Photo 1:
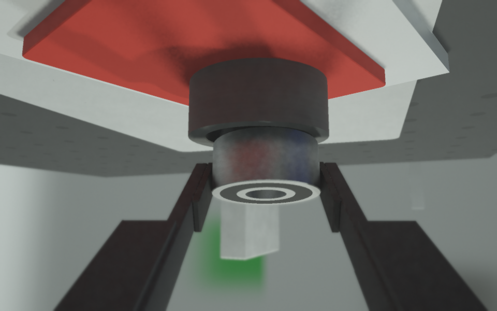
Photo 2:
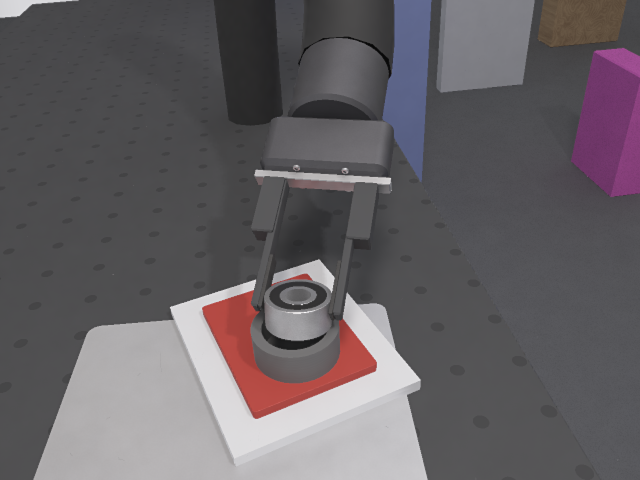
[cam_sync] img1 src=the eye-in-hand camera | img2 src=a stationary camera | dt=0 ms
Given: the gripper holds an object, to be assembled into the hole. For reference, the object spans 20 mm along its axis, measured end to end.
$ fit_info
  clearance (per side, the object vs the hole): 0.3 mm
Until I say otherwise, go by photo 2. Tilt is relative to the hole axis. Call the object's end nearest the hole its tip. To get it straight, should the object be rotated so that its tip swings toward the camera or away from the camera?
Away from the camera
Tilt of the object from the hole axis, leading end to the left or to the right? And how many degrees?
3° left
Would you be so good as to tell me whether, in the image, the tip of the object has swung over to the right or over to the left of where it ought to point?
It has swung 3° over to the left.
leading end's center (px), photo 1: [265, 147]
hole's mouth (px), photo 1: [258, 138]
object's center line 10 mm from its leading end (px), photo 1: [265, 171]
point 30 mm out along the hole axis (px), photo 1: [258, 212]
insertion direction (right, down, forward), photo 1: [0.00, -0.99, 0.16]
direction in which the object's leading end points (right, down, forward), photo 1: [0.00, -0.95, 0.33]
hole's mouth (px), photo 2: [294, 325]
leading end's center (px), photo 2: [298, 321]
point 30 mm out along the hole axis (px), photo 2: [291, 289]
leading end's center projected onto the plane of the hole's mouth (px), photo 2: [299, 326]
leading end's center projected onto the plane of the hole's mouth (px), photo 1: [265, 138]
